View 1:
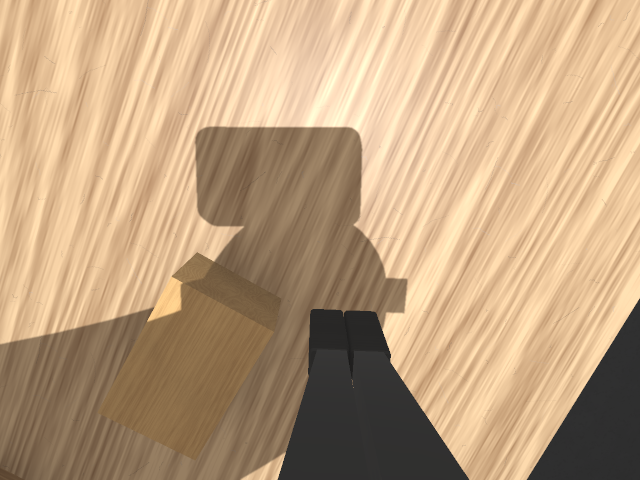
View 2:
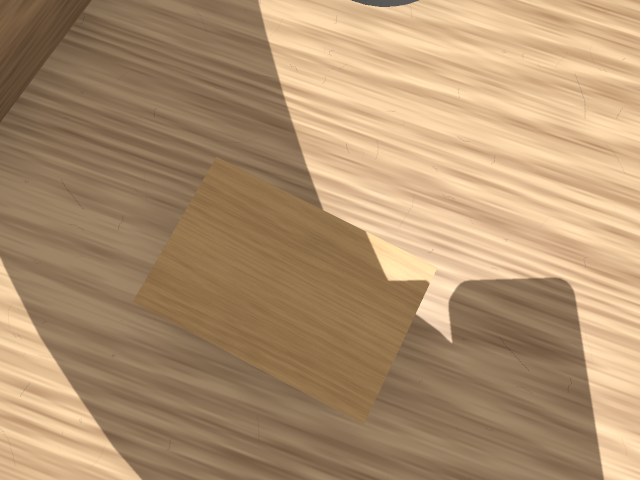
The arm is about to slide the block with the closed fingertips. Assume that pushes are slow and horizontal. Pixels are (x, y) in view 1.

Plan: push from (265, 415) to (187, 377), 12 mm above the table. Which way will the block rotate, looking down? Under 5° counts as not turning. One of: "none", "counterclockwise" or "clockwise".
clockwise
